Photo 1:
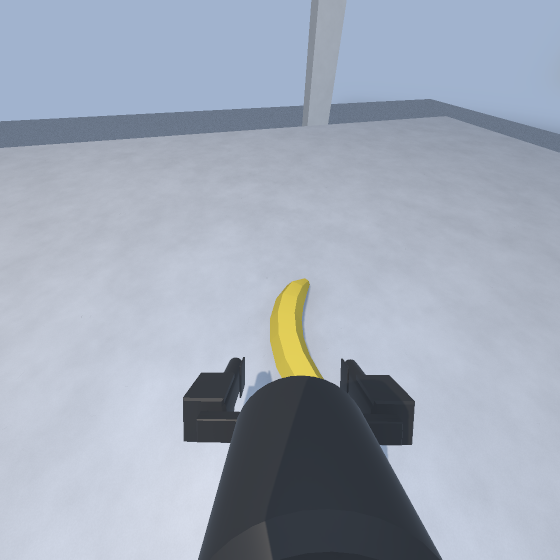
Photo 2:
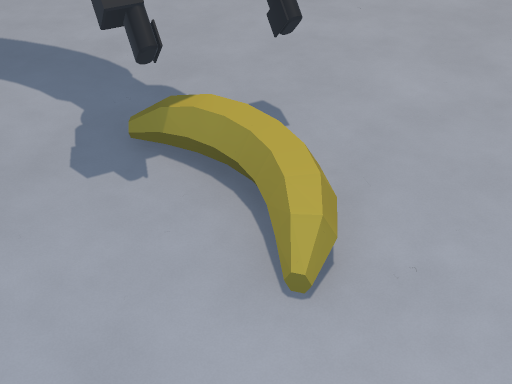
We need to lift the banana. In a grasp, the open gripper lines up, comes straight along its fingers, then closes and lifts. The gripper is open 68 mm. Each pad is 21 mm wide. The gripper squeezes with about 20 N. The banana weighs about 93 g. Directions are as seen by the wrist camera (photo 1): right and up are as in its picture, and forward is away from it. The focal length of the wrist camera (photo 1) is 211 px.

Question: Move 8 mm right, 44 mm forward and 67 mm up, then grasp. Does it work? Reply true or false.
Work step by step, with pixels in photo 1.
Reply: Open fingertips: (261, 277) and (335, 278)
Their height above the table: 68 mm
Way in: clear.
Between the pads: nothing. They close 43 mm to the side of it.
Answer: false

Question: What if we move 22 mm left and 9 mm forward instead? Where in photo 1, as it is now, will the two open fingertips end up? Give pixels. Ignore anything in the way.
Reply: (217, 366) and (307, 367)

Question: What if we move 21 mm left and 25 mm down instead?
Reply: (215, 405) and (310, 407)

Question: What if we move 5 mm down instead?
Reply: (244, 378) and (340, 380)

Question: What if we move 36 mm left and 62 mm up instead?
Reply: (194, 283) and (289, 285)

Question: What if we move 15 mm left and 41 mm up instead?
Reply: (224, 313) and (320, 314)

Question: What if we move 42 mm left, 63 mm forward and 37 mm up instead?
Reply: (213, 307) and (281, 308)

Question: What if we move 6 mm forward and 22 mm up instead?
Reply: (246, 337) and (338, 338)

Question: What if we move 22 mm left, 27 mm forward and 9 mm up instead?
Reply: (224, 346) and (305, 347)
